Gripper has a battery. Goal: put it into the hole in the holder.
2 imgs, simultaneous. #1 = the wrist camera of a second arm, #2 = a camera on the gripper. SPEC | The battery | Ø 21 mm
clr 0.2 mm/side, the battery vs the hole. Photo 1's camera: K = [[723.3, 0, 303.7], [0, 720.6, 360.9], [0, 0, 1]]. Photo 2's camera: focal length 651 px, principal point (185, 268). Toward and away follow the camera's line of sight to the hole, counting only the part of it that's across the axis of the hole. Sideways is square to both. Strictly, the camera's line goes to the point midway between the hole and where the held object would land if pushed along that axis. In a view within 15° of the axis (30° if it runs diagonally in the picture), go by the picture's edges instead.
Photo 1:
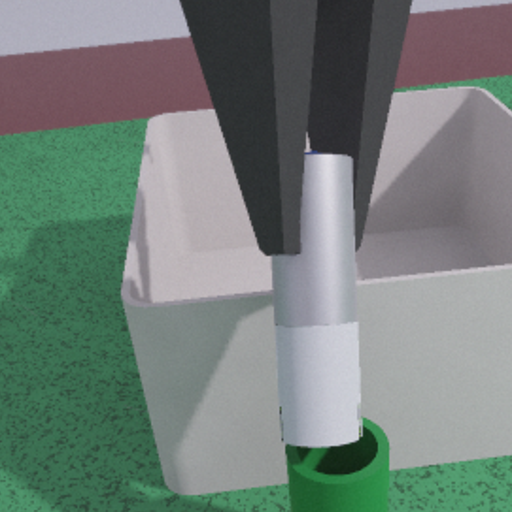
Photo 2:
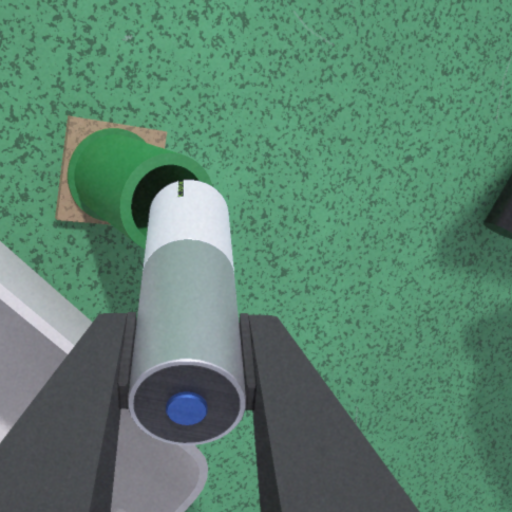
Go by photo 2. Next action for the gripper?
Tilt the battery's tail end 25° up in the image and 13° farther from the camera, pivoting on its tip. Shift the battery 4 mm closer to the camera. Then push it straight in.
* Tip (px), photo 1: (321, 437)
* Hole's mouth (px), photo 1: (337, 446)
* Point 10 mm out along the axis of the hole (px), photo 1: (336, 417)
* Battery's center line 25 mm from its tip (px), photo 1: (316, 341)
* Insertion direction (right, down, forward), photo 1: [0.05, 0.81, 0.59]
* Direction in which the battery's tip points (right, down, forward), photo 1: [0.05, 0.99, 0.14]
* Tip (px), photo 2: (189, 215)
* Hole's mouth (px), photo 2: (168, 204)
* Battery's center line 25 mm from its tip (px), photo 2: (188, 266)
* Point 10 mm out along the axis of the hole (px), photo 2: (183, 211)
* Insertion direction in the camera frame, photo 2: [-0.39, -0.28, 0.88]
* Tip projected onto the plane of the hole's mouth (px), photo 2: (181, 211)
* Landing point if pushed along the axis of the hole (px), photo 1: (321, 451)
